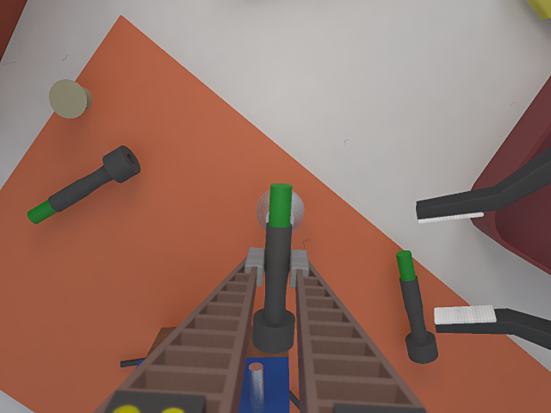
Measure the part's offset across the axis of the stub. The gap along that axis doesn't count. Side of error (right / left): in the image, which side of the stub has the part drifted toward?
Right
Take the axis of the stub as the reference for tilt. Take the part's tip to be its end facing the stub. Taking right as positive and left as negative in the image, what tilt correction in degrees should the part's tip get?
5°
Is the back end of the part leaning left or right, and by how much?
Right, 5°
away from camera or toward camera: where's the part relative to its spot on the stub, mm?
toward camera, 2.1 mm
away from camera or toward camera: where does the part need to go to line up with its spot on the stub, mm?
away from camera, 2.1 mm
